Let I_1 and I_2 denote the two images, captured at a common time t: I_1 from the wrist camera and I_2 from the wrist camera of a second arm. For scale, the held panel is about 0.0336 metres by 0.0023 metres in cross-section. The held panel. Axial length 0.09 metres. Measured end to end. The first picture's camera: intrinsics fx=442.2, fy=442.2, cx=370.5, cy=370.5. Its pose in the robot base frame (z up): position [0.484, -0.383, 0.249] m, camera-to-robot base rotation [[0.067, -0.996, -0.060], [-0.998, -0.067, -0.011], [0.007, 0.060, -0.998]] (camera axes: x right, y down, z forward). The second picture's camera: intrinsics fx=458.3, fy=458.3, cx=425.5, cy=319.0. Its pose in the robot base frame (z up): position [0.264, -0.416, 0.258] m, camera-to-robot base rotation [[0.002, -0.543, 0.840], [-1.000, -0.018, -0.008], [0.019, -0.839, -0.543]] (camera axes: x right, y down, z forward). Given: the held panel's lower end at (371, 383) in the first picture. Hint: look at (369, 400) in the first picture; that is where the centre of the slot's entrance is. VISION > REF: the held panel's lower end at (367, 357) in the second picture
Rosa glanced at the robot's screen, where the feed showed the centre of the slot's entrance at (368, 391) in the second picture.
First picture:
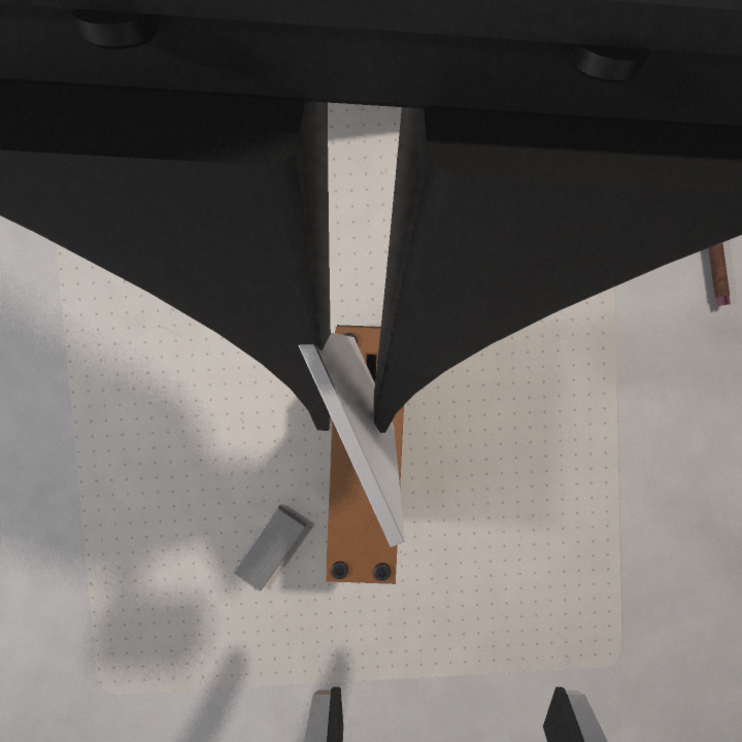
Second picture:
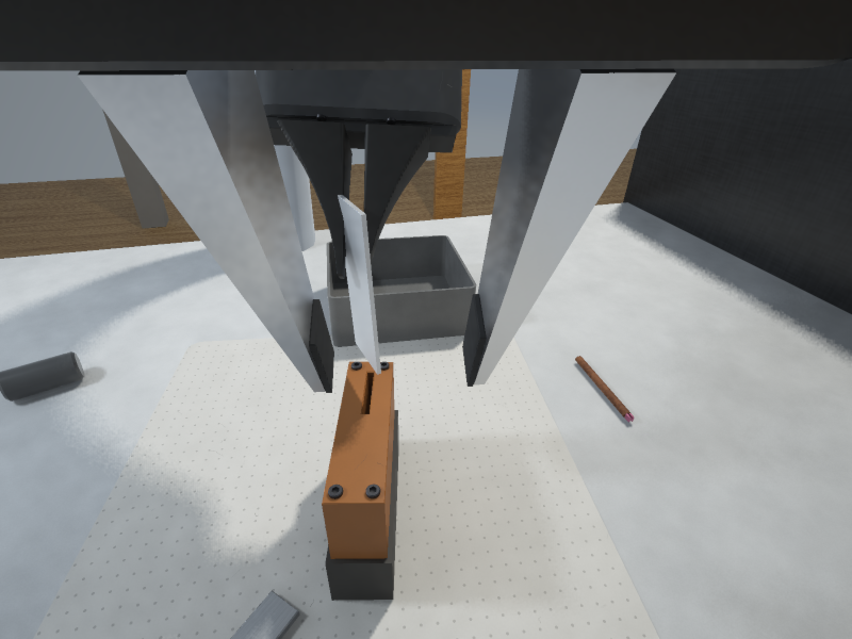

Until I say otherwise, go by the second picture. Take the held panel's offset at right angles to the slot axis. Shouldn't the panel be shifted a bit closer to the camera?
Yes
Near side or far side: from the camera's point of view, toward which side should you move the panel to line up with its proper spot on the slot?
Near side
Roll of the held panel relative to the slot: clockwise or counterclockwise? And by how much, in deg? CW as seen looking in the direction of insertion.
counterclockwise, 27°
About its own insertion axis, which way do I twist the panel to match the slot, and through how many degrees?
Clockwise, through 27 degrees.
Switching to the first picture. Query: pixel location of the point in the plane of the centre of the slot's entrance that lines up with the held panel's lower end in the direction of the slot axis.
(370, 378)
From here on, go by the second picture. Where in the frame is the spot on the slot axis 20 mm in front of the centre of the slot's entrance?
(366, 364)
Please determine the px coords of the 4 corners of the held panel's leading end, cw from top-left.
(355, 343), (359, 342), (381, 373), (377, 375)
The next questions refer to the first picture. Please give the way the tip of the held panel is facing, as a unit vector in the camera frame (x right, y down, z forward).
[0.03, -0.06, 1.00]
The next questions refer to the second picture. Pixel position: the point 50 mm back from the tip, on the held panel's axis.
(359, 280)
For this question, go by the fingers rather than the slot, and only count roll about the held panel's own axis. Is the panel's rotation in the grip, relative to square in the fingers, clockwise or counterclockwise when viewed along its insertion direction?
Counterclockwise
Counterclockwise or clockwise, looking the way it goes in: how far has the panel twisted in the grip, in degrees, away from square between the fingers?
counterclockwise, 27 degrees
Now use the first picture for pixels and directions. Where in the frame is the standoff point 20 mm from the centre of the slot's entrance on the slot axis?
(370, 407)
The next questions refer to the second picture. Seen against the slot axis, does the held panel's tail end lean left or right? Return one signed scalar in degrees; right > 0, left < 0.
-2
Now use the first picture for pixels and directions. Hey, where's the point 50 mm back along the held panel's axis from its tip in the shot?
(363, 402)
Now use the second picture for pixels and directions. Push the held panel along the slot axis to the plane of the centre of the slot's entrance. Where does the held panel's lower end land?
(369, 382)
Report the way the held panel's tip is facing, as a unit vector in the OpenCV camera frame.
[0.02, 0.84, 0.55]
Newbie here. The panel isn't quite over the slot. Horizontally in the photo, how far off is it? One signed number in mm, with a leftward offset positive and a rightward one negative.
-1.0 mm
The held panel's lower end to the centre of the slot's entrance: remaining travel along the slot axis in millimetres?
18.1 mm
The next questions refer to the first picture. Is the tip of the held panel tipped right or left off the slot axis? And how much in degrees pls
right, 2°
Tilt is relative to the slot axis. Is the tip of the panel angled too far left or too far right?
Too far right
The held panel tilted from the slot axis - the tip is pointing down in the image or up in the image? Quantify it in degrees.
0°
